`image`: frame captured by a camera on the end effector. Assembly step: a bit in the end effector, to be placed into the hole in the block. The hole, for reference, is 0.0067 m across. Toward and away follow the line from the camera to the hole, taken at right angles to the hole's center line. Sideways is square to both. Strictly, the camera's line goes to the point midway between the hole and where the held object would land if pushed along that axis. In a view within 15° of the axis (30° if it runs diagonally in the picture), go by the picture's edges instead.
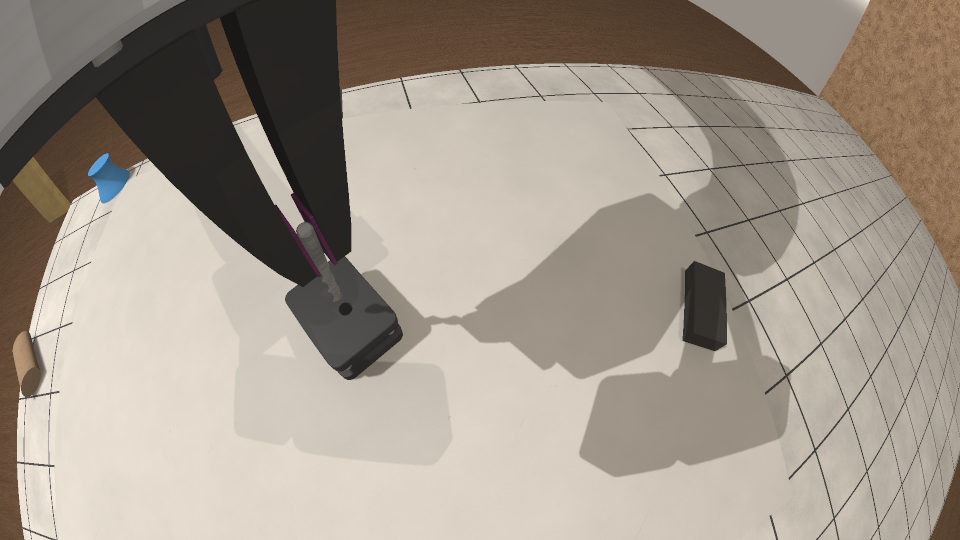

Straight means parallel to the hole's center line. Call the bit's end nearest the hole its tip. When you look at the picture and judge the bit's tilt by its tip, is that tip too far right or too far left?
The tip is too far left.
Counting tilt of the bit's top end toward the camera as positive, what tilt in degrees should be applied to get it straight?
-13.2°
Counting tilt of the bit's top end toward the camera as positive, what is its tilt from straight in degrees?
13.2°
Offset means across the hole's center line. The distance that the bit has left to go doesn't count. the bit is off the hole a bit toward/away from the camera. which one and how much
toward, 2 mm
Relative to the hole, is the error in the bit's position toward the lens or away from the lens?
Toward the lens
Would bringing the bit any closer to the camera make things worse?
Yes
